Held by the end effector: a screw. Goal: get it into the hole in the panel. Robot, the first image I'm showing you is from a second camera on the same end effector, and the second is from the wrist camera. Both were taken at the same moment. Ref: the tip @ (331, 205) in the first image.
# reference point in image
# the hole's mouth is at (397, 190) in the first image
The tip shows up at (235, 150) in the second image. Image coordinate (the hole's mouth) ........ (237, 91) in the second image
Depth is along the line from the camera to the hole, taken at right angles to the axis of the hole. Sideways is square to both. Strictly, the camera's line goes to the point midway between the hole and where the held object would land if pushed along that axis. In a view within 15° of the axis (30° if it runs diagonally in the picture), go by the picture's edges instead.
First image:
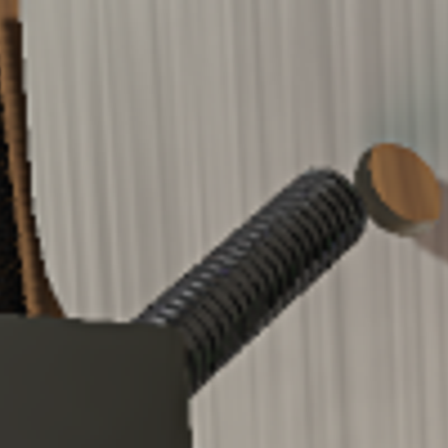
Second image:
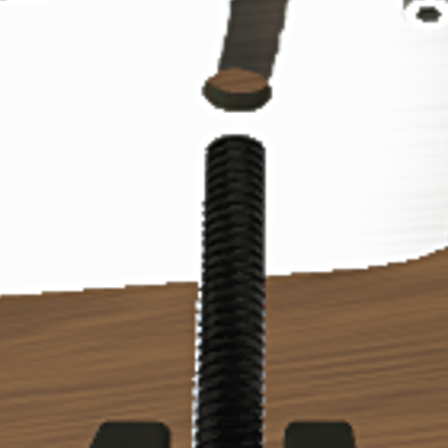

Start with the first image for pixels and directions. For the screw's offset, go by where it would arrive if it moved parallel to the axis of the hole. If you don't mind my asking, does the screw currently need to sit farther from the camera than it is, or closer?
closer
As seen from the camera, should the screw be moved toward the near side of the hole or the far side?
near
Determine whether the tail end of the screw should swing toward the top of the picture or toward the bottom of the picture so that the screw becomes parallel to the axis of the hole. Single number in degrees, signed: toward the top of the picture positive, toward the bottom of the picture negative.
+0.7
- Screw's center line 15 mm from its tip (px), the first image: (214, 311)
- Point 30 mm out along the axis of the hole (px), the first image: (166, 396)
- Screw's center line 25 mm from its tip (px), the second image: (229, 401)
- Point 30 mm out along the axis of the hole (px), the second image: (214, 387)
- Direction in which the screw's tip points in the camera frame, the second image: [-0.04, -0.70, 0.71]
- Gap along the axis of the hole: 4.7 mm
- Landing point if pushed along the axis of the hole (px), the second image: (239, 109)
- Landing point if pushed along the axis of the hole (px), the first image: (363, 178)
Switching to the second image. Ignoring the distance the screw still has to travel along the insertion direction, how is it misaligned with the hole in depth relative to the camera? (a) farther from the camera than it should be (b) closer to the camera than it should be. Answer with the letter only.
a
